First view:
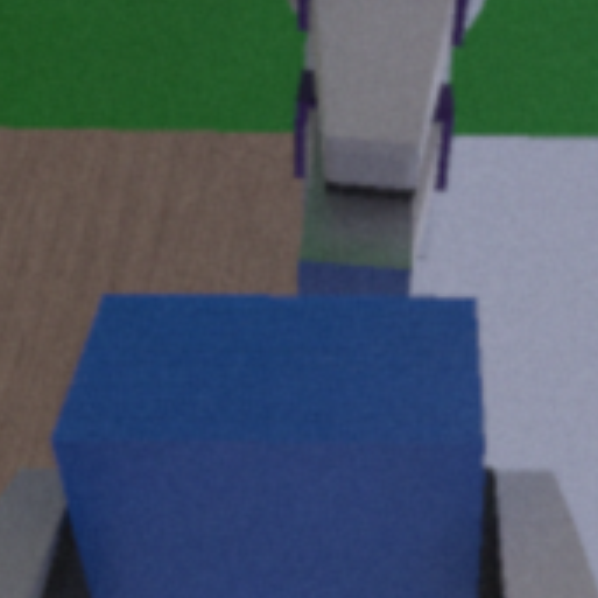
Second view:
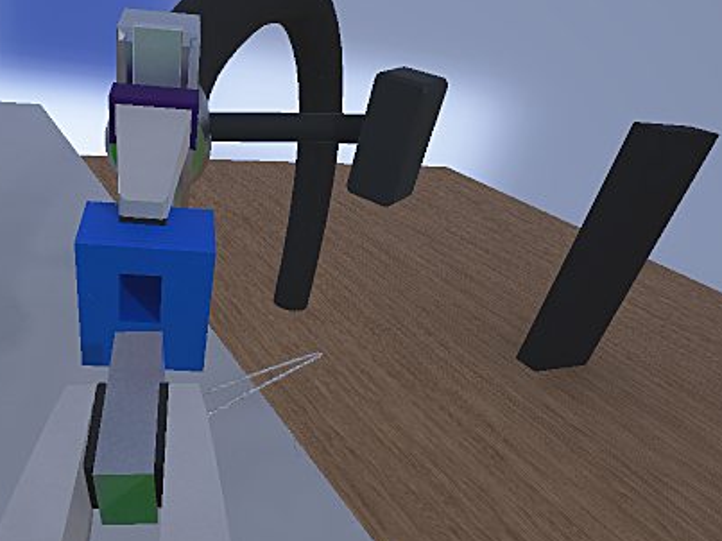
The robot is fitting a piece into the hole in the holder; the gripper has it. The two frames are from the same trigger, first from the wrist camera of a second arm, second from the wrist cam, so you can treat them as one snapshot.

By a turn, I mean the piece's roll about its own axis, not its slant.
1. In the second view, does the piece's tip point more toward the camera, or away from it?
Away
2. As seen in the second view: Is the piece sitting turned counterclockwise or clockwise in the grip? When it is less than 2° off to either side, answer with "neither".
neither
